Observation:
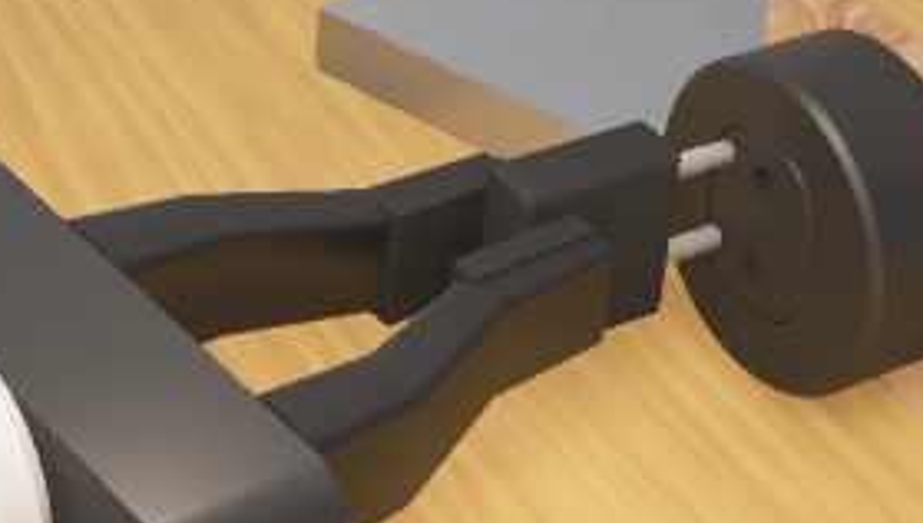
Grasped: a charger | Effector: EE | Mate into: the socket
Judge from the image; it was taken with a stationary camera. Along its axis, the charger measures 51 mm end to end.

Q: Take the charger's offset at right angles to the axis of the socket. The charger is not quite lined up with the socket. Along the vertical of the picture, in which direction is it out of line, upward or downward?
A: Upward

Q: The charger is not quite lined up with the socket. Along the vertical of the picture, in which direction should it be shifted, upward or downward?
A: Downward

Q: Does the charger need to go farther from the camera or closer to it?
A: Closer to the camera, by 5.5 mm.

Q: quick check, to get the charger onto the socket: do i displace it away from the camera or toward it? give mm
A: toward the camera, 5.5 mm

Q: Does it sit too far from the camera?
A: Yes.
